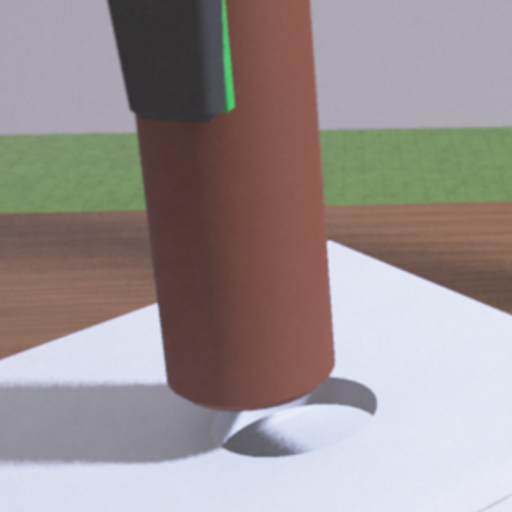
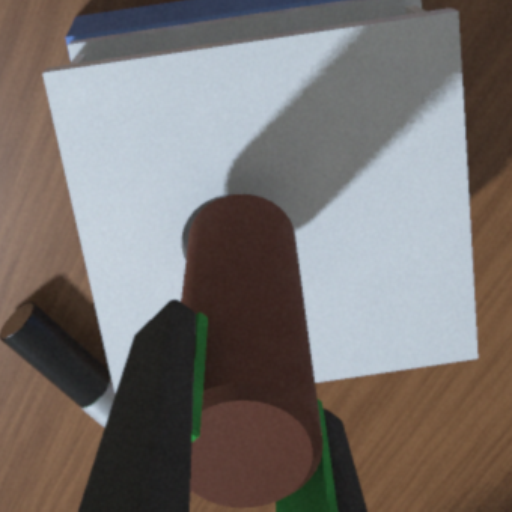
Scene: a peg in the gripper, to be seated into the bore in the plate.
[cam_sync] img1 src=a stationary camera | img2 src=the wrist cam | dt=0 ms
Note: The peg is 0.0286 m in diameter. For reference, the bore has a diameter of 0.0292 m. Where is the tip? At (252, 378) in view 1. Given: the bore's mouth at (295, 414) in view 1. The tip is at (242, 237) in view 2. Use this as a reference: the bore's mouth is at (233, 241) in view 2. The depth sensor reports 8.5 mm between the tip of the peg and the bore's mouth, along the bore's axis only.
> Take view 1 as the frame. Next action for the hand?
Tilt the peg's tail end 5° to the left, pivoting on its tip. Shift the peg 5.9 mm to the right. Then push it straight in.
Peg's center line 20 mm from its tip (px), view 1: (242, 272)
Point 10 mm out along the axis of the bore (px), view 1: (285, 364)
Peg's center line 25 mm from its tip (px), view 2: (242, 292)
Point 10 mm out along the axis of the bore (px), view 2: (234, 259)
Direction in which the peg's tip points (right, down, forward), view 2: [0.00, -0.35, 0.94]
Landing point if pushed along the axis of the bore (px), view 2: (240, 224)
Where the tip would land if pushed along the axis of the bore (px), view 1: (260, 420)

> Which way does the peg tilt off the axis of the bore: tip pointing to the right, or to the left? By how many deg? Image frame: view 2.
3° right

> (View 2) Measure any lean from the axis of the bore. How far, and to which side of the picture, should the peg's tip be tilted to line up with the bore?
3° to the left

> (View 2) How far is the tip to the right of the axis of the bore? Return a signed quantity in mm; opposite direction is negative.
2.6

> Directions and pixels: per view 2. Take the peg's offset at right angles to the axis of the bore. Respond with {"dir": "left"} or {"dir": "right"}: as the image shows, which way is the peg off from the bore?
{"dir": "right"}
